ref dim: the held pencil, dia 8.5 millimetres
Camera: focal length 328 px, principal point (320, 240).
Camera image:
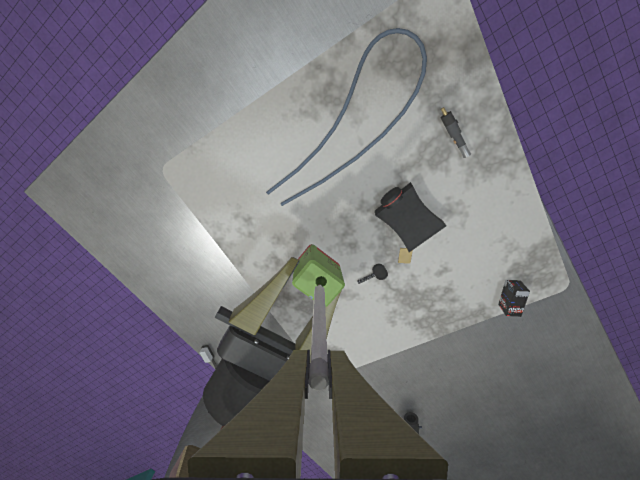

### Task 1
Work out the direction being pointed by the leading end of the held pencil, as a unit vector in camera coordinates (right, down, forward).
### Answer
[0.00, -0.18, 0.98]

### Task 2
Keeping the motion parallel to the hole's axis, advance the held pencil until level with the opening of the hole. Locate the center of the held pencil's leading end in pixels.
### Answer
(319, 280)

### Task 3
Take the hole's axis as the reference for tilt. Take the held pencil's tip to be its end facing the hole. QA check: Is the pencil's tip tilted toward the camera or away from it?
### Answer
The tip is tilted 5° away from the camera.

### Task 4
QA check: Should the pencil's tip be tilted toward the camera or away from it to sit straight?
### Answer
The tip should be tilted 5° toward the camera.

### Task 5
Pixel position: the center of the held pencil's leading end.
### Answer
(319, 284)

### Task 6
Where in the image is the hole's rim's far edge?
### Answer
(321, 287)

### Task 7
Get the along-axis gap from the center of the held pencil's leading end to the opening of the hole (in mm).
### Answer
8 mm

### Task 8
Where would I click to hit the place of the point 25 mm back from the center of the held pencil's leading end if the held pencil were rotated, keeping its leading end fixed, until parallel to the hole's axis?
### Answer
(320, 298)

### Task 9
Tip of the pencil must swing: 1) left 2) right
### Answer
1

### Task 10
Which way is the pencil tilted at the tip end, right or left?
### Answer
Right

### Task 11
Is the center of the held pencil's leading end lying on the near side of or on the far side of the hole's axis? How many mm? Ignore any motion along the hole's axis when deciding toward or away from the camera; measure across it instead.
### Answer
Near side, 1 mm

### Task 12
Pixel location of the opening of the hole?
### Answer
(321, 281)
